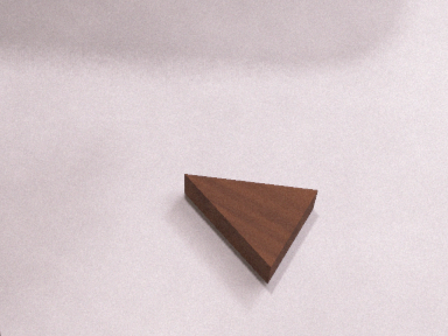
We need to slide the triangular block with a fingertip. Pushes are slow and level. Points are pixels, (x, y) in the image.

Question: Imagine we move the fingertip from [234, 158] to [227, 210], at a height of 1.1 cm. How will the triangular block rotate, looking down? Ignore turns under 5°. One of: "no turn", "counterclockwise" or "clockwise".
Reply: counterclockwise
